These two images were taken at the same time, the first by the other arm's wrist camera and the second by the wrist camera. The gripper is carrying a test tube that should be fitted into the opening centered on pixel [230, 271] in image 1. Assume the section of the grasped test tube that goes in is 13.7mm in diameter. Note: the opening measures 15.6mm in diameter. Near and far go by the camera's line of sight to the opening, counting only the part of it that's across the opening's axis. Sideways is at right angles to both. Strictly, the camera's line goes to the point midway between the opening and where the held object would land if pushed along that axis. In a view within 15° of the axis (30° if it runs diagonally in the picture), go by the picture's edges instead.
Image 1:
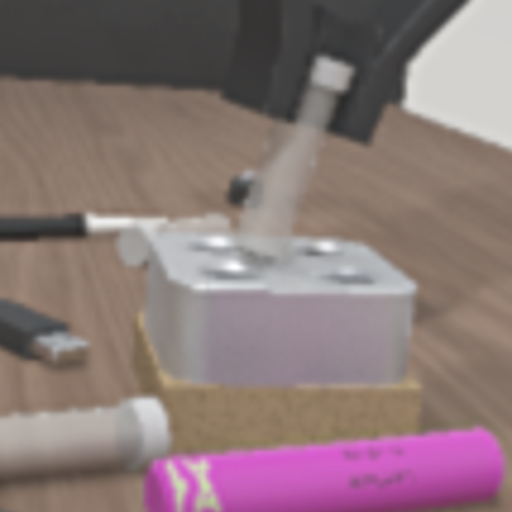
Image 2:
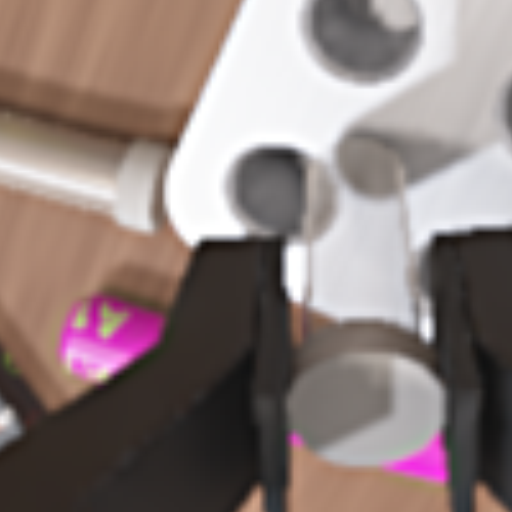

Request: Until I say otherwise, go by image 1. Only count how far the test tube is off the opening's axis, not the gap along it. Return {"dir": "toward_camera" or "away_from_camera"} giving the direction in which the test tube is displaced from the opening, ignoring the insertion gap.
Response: {"dir": "away_from_camera"}
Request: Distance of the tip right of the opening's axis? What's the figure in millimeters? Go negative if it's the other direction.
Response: 6.5
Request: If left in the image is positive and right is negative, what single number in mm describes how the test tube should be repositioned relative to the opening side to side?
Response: +6.5 mm
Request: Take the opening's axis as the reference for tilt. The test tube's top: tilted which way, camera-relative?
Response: Away from the camera.
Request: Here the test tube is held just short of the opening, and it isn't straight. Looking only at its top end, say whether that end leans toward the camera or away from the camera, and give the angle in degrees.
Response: Away from the camera, 4°
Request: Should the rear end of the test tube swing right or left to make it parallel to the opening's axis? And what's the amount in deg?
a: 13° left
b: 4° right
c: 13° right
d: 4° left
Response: a
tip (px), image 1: [257, 254]
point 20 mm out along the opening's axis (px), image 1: [237, 193]
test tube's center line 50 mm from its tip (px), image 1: [318, 71]
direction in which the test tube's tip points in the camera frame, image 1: [-0.32, 0.94, 0.07]
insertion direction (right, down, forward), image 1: [-0.11, 0.98, 0.18]
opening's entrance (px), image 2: [280, 195]
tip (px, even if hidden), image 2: [355, 176]
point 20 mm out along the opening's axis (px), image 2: [240, 254]
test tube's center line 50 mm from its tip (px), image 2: [364, 390]
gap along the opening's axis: 2.5 mm
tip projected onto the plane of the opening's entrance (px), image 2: [359, 169]
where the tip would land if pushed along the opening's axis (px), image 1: [256, 263]
